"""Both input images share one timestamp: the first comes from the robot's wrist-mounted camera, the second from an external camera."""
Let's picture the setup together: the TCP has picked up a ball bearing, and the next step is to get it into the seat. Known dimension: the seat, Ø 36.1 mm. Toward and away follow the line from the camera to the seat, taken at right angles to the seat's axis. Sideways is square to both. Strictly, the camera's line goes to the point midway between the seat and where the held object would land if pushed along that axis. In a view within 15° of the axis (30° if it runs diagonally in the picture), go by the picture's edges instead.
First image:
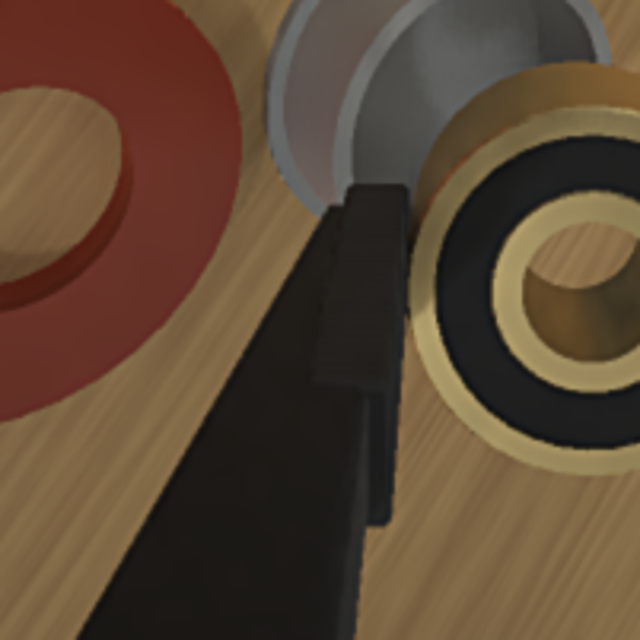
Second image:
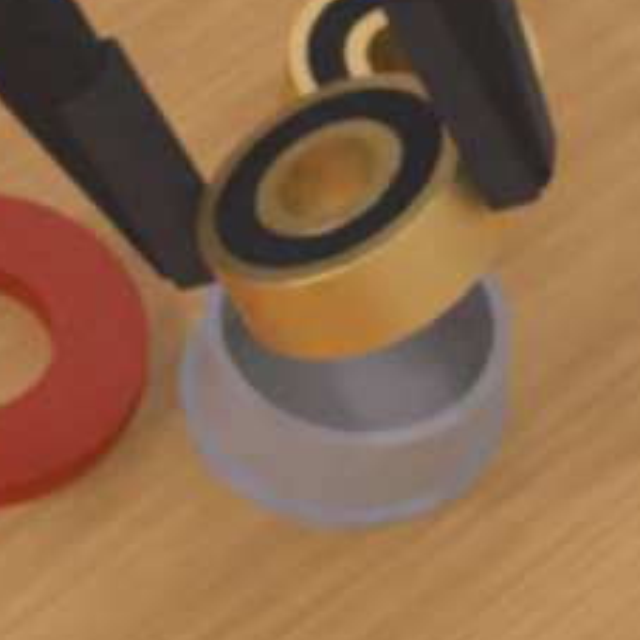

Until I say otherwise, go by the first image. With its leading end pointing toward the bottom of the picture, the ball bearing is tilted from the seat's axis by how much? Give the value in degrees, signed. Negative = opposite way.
-16
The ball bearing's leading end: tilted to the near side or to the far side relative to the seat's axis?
far side
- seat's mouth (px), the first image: [483, 120]
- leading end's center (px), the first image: [575, 225]
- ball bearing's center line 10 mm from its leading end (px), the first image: [587, 272]
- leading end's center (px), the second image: [371, 252]
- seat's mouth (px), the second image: [356, 320]
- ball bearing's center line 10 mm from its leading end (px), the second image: [339, 197]
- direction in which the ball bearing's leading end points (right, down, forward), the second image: [0.52, 0.59, 0.62]
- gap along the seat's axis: 19.0 mm
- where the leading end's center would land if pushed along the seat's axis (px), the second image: [353, 341]
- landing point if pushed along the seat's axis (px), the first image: [481, 148]
